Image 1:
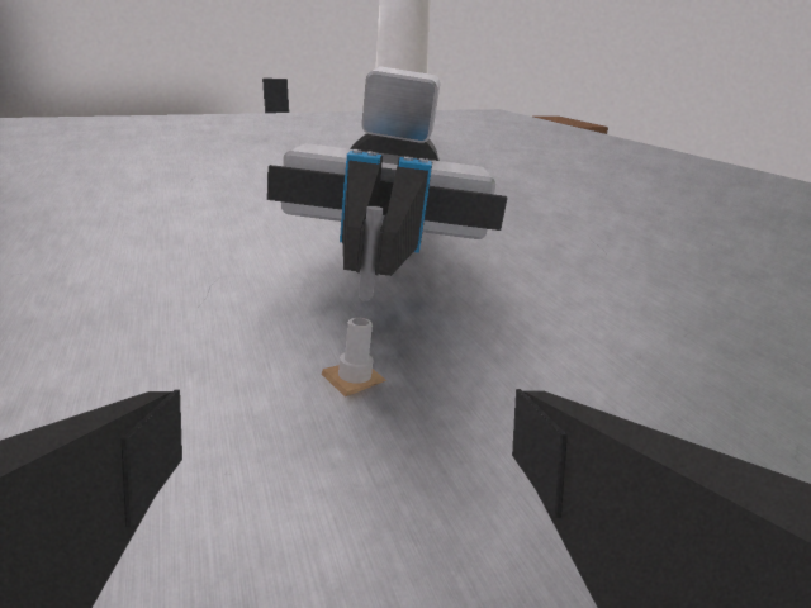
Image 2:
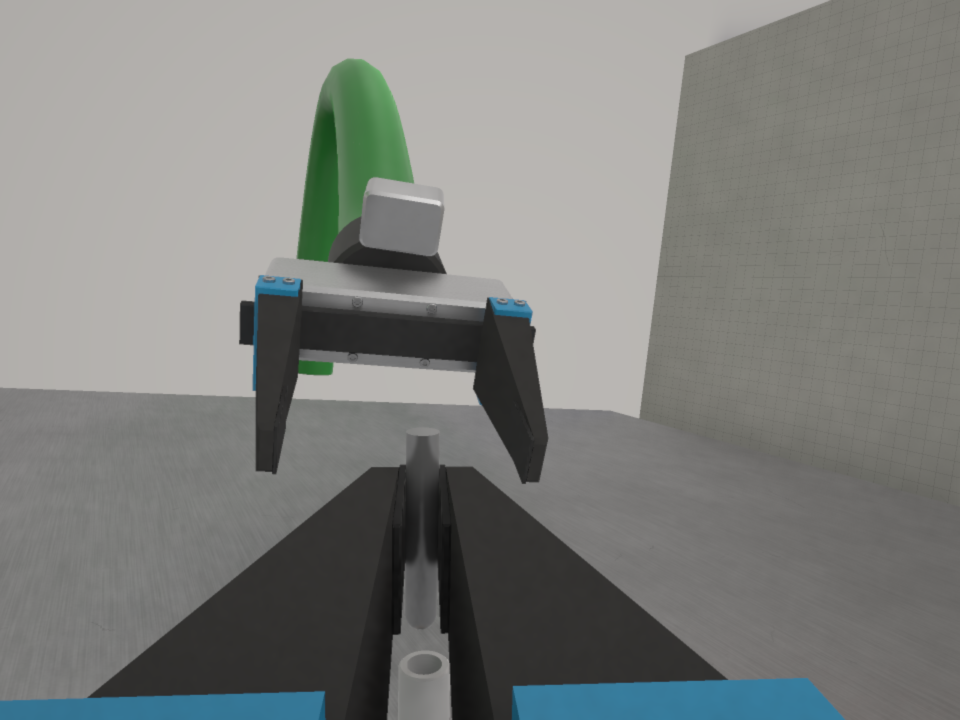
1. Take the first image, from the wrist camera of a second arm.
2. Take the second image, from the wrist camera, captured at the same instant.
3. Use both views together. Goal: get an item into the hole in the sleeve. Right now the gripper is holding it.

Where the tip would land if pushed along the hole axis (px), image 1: (362, 320)
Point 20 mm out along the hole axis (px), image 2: (425, 565)
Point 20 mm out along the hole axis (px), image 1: (365, 275)

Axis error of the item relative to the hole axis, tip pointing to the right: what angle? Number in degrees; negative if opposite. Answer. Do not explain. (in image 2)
0.0
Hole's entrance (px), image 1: (360, 322)
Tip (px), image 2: (420, 627)
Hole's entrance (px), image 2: (424, 664)
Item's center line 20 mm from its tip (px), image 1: (370, 252)
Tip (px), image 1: (365, 300)
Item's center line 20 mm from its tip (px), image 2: (421, 525)

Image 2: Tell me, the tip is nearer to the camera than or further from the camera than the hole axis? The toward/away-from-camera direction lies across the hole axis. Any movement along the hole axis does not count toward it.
Nearer

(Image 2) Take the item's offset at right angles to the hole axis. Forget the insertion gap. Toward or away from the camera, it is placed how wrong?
Too much toward the camera
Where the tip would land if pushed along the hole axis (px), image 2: (420, 670)
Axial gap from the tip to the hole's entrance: 9 mm

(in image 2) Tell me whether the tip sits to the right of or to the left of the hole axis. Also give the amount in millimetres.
Left, 1 mm

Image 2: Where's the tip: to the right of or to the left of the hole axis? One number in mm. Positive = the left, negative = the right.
1
